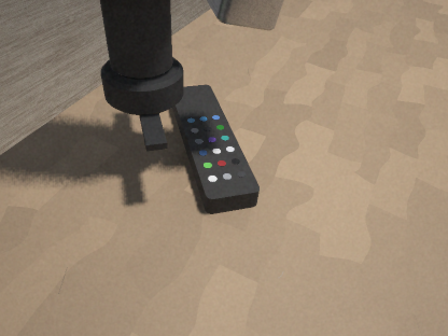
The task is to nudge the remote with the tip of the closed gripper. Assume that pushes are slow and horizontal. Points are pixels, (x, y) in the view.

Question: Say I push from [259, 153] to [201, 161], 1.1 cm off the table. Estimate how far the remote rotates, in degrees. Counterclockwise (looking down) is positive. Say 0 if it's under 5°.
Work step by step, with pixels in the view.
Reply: In the view, it goes mostly left.
The center of mass is at [208, 139].
The push's line passes below the center of mass.
Pushing left, below the center of mass, turns it clockwise.
Answer: -25
